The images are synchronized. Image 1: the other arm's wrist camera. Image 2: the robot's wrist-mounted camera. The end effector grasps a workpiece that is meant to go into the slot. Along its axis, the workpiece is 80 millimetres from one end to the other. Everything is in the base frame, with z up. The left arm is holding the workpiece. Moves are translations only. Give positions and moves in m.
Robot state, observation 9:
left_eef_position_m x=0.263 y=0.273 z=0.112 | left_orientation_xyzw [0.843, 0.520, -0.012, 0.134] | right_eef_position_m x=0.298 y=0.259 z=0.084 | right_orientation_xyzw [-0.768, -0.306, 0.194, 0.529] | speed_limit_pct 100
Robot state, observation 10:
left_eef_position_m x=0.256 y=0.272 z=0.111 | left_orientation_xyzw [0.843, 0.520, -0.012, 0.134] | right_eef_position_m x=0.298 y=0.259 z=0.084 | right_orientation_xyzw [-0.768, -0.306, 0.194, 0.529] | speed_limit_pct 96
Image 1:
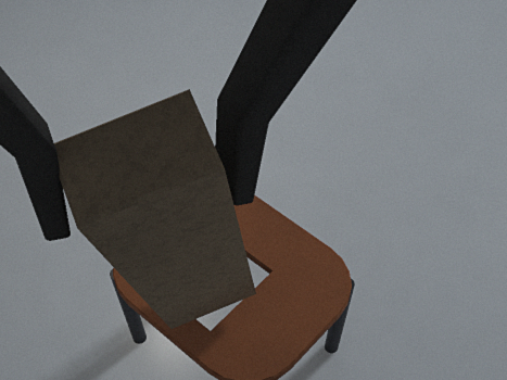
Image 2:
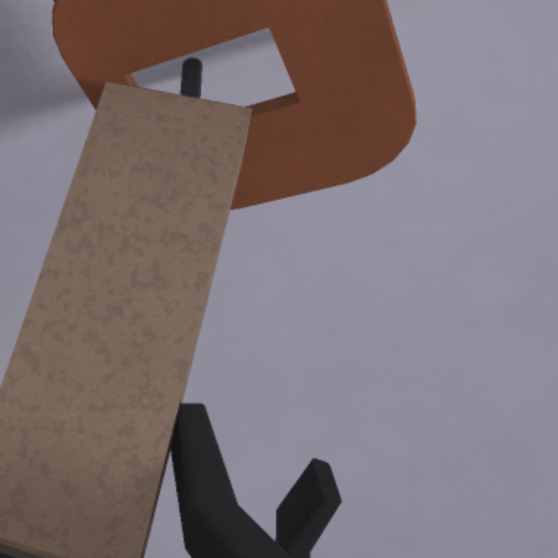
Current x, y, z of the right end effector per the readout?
x=0.298 y=0.259 z=0.084
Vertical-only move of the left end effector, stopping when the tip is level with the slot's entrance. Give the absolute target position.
x=0.256 y=0.272 z=0.105
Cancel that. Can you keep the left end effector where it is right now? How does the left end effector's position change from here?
x=0.000 y=0.000 z=0.000
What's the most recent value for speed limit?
96%
